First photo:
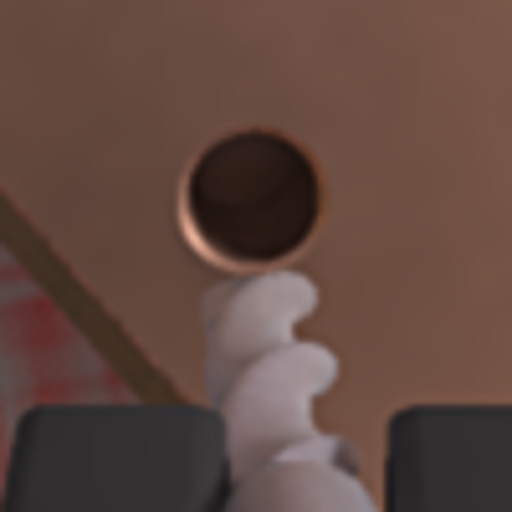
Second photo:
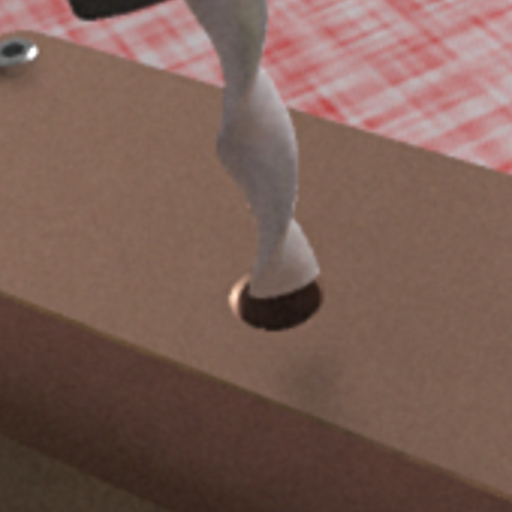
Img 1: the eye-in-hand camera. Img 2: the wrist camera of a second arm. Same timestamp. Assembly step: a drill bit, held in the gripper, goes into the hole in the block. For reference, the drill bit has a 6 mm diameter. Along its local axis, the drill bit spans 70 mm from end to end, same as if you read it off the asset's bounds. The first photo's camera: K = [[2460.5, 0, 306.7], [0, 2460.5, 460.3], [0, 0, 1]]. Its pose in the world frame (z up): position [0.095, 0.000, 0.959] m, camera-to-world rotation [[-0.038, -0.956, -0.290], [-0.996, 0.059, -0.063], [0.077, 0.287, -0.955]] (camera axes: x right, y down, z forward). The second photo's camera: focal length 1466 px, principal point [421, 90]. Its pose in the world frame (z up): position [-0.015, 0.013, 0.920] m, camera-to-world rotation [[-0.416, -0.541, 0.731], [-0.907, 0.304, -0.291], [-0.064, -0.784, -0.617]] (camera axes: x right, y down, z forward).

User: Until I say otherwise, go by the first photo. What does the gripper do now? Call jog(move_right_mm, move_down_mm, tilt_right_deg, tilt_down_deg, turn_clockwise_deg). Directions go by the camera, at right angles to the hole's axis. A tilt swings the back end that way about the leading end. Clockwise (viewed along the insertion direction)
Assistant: jog(0.1, -4.2, 1, 0, 0)
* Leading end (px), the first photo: [258, 302]
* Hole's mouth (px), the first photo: [254, 200]
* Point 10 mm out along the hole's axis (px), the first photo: [265, 238]
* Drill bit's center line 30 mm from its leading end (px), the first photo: [286, 467]
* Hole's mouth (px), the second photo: [278, 295]
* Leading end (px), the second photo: [283, 281]
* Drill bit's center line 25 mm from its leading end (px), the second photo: [232, 27]
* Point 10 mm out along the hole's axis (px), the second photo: [262, 208]
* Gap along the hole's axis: 0.0057 m
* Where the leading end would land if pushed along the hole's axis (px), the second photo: [292, 330]
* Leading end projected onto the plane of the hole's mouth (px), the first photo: [252, 278]
